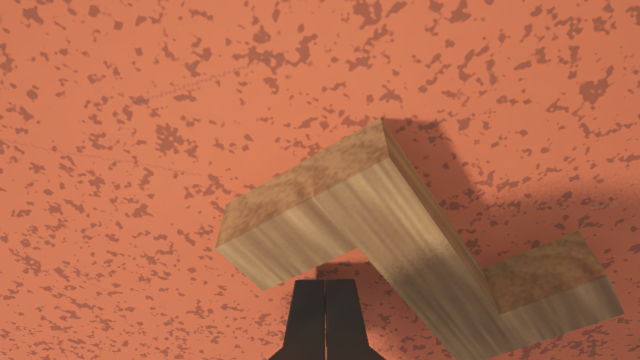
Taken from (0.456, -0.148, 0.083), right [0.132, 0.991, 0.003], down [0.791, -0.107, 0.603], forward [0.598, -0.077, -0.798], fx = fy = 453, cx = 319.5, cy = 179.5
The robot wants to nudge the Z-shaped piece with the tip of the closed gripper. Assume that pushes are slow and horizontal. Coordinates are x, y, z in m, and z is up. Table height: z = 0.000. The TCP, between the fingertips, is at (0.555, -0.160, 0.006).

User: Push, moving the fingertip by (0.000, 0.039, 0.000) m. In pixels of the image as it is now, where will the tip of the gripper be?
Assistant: (472, 294)

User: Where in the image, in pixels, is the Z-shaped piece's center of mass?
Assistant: (427, 259)

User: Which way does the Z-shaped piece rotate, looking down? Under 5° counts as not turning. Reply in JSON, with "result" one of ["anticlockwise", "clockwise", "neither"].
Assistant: {"result": "anticlockwise"}
